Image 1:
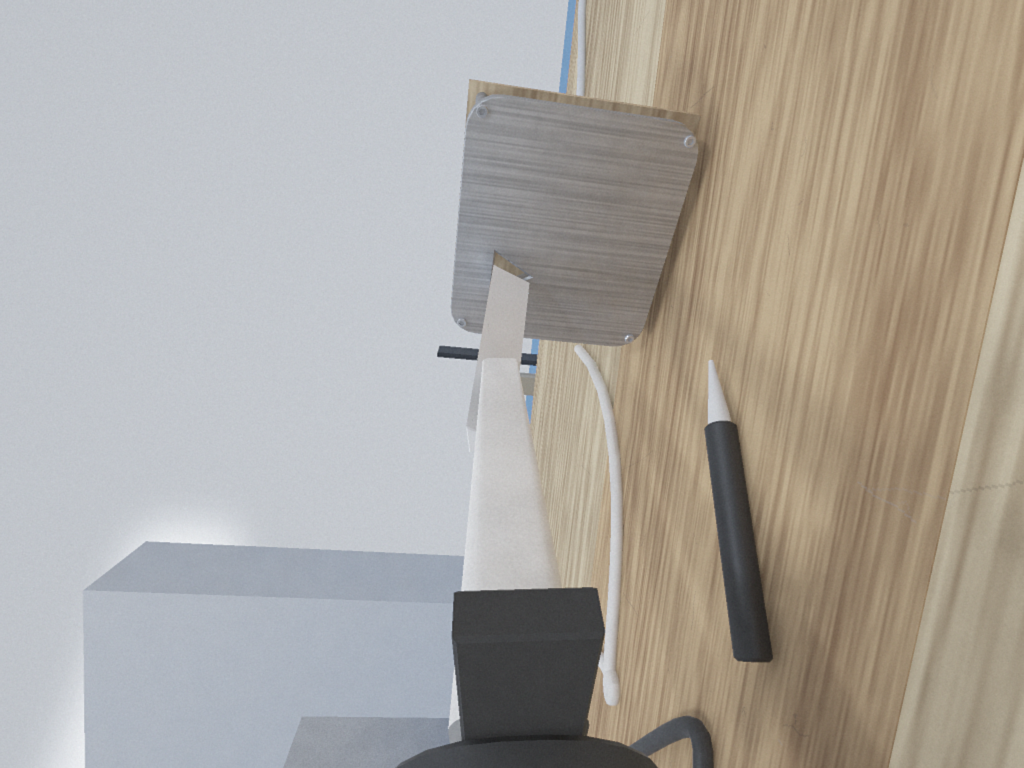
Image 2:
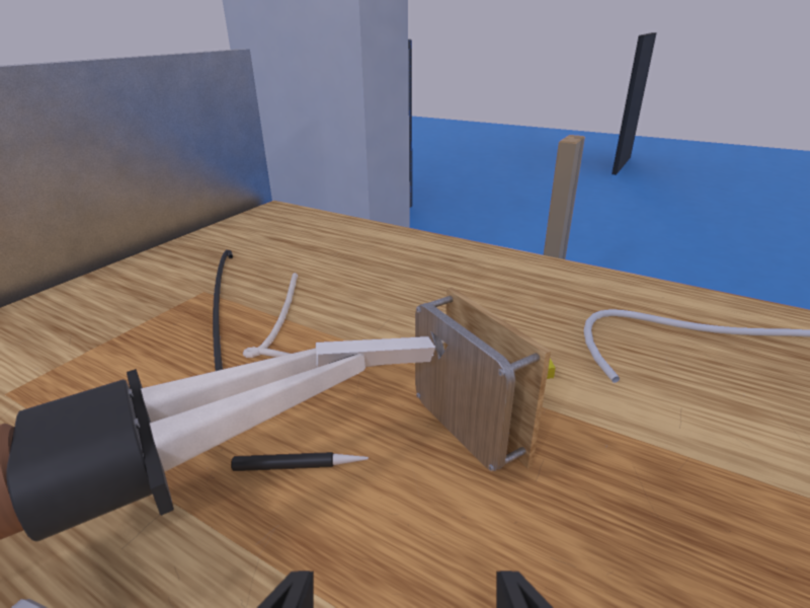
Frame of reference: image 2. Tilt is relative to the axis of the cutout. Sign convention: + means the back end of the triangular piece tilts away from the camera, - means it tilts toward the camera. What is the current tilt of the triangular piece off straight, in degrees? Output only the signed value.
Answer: +11

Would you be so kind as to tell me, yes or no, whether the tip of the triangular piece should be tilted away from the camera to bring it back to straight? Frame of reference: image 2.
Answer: Yes

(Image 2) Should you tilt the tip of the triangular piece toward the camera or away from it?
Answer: away

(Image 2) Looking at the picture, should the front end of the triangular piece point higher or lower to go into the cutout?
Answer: higher

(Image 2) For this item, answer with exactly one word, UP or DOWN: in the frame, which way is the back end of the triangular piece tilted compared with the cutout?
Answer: UP

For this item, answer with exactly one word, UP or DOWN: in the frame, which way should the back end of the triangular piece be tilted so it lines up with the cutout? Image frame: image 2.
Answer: DOWN
